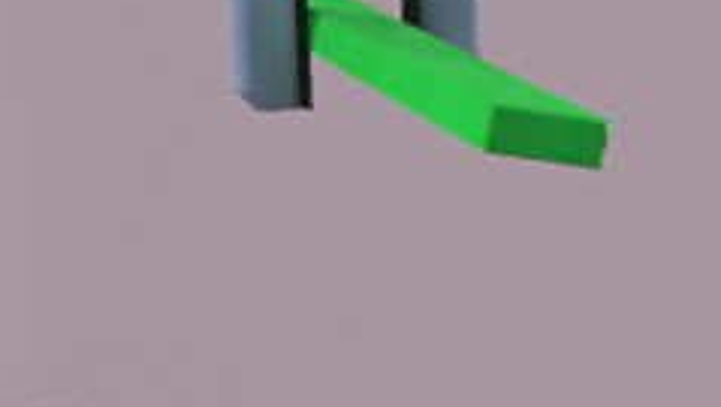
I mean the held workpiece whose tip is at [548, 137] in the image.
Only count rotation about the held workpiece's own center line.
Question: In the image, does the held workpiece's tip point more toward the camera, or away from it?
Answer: Toward
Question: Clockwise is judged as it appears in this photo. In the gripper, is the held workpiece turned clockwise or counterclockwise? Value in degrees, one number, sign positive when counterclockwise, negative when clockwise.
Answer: -13
